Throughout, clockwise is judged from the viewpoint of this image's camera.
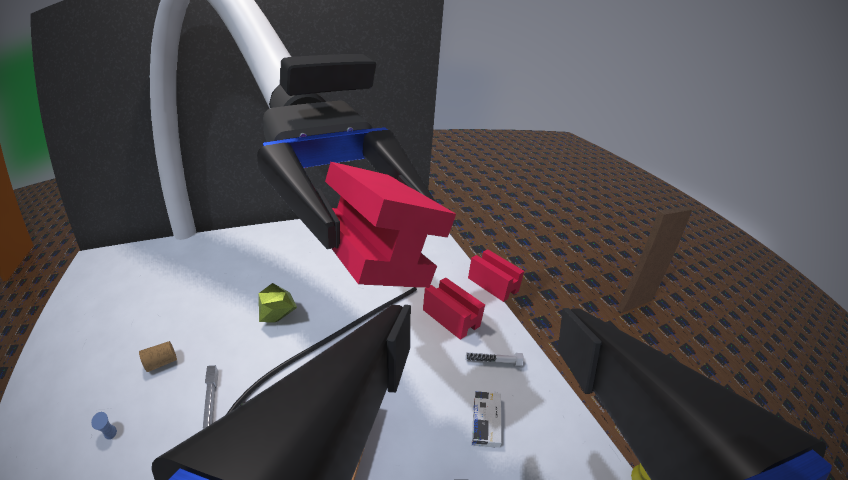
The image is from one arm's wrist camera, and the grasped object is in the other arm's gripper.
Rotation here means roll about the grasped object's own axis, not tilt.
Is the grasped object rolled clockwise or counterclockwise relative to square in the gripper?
Clockwise

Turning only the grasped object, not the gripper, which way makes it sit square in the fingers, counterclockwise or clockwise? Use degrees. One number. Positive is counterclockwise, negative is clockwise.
20.5
